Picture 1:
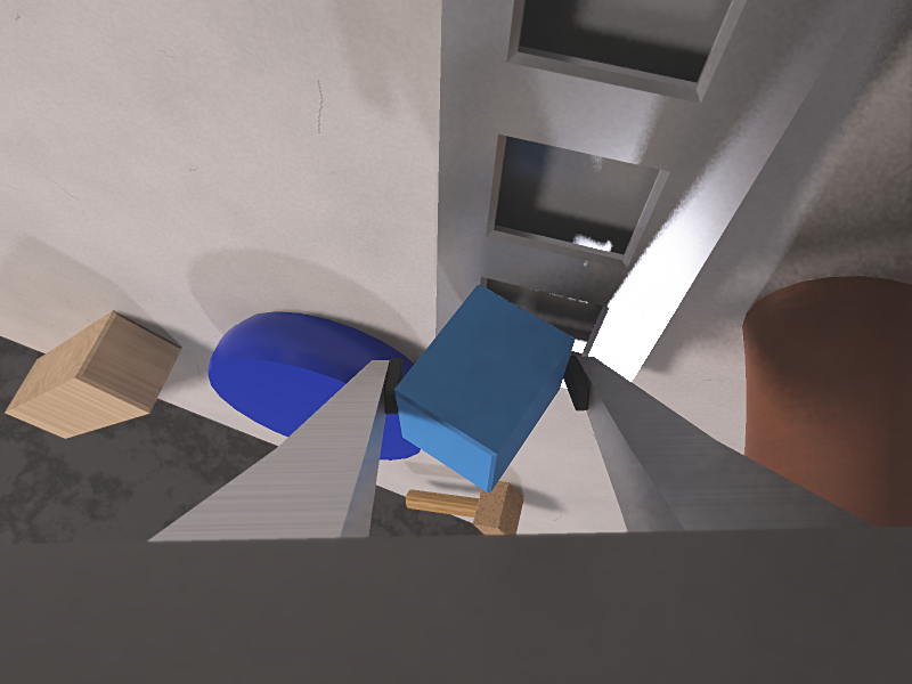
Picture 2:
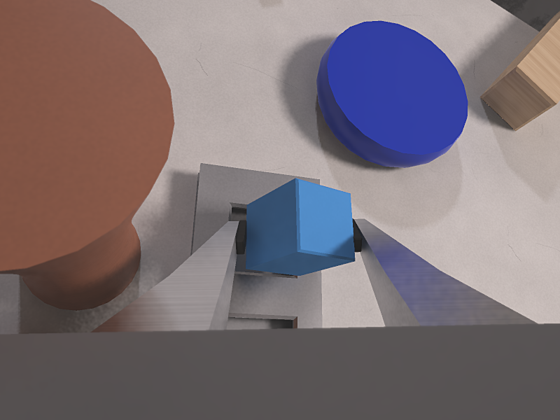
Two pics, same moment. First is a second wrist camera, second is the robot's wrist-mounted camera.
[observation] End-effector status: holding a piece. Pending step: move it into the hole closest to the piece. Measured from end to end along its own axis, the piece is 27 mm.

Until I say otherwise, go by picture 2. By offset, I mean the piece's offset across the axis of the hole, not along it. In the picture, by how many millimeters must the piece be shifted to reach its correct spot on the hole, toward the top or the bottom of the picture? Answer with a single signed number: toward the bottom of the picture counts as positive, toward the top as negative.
-1.5 mm
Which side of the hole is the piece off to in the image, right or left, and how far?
Right, 2.0 mm
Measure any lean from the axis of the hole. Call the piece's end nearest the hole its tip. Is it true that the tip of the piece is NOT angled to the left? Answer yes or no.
no
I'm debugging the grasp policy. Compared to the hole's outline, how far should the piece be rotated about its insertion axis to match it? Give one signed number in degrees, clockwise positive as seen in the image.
2°
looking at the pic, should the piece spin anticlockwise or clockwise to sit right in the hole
clockwise
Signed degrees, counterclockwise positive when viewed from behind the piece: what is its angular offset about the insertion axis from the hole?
+2
